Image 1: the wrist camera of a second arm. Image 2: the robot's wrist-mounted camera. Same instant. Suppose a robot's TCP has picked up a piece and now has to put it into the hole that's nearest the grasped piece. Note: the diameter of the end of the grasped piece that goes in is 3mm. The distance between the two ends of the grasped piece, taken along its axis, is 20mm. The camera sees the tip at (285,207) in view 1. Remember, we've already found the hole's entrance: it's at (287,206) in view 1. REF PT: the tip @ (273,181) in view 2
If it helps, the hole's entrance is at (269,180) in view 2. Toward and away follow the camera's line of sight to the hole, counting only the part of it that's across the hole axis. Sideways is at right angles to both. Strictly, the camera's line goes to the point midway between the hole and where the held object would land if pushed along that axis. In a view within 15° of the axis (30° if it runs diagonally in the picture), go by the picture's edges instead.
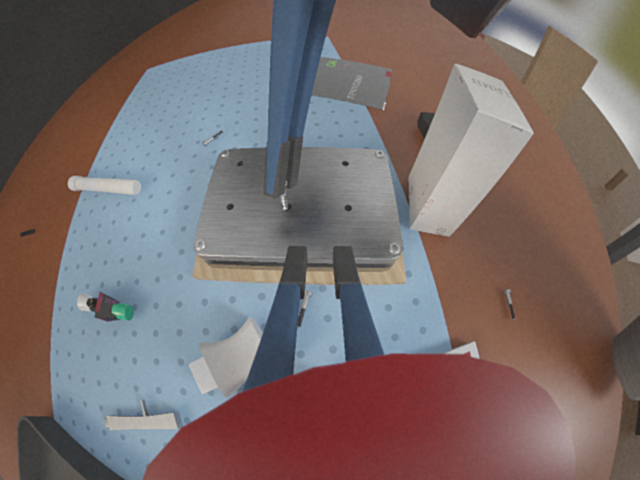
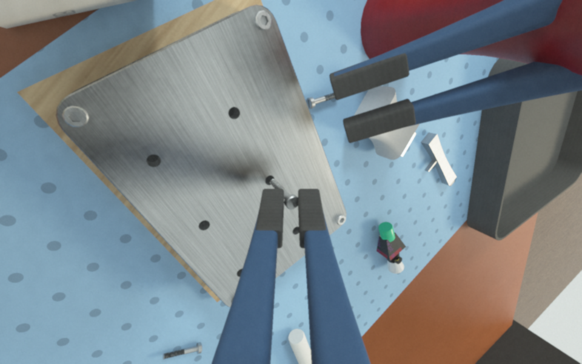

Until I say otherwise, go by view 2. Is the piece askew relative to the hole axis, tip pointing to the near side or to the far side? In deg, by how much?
Far side, 0.8°
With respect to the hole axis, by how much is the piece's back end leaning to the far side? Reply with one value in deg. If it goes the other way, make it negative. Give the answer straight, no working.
-0.8
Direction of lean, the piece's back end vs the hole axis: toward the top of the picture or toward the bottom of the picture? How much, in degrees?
Down, 5.1°
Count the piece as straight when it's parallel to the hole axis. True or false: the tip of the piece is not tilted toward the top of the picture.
False
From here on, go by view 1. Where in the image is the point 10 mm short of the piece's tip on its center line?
(283,195)
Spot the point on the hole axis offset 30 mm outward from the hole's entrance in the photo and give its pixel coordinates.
(282,169)
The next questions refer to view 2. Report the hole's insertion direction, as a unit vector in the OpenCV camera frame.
[-0.49, -0.34, 0.80]
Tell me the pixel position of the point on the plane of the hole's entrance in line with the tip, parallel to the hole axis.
(272,181)
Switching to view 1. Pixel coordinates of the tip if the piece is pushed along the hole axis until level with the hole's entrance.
(285,208)
